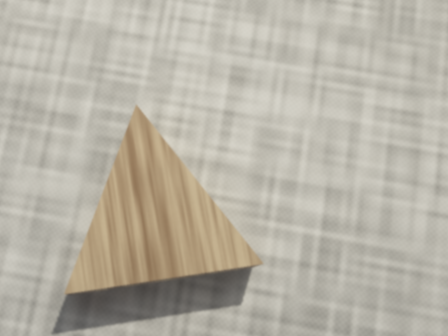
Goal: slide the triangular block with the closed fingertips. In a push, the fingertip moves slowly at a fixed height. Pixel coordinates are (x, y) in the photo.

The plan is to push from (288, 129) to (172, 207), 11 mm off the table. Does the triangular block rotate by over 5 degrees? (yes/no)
no
